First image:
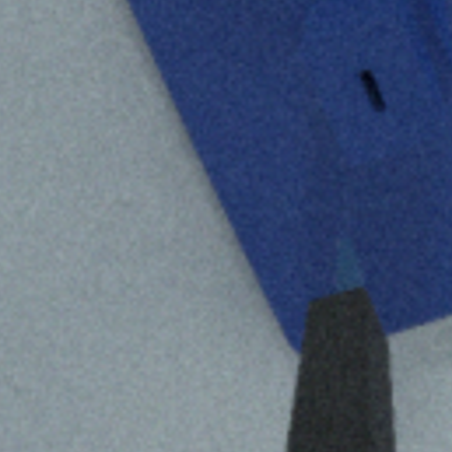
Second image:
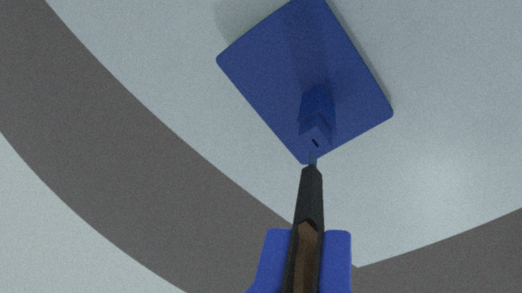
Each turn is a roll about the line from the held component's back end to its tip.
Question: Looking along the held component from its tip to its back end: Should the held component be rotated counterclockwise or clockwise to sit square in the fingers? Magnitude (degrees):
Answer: counterclockwise, 28.5°
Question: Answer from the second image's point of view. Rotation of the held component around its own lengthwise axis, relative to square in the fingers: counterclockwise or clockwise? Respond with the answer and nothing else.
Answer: counterclockwise
